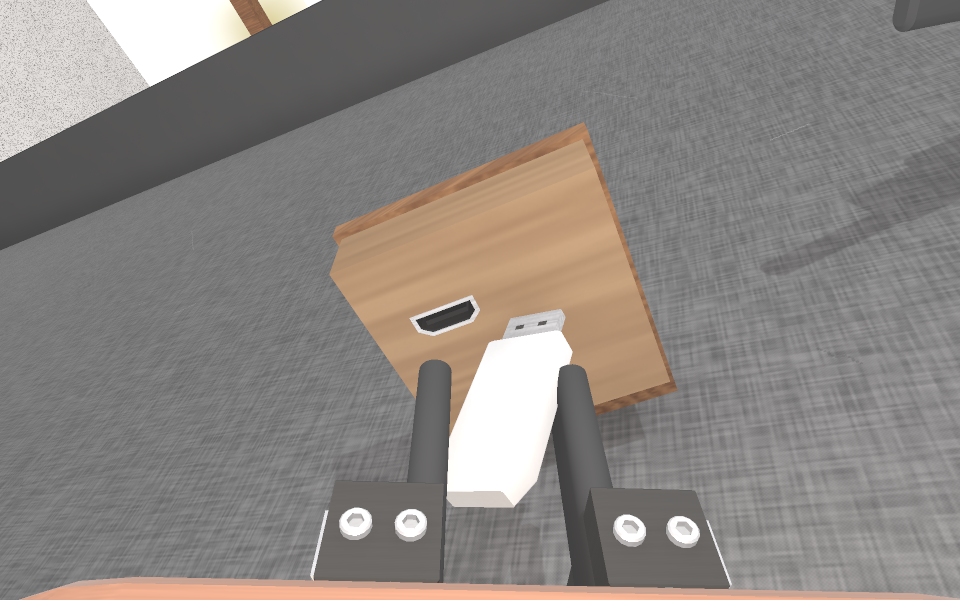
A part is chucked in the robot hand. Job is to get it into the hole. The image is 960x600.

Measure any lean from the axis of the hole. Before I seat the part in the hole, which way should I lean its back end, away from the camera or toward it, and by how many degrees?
Toward the camera, by 8.0 degrees.
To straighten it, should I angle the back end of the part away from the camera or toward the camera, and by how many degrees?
Toward the camera, 8.0 degrees
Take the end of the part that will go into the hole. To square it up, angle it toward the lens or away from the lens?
Away from the lens
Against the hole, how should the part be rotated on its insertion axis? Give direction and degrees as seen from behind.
Clockwise 4.7°
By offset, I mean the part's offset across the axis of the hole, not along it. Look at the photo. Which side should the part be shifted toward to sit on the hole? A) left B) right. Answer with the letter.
A
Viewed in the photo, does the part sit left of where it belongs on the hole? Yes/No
No
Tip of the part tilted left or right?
Right
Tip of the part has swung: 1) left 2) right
2
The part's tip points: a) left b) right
b
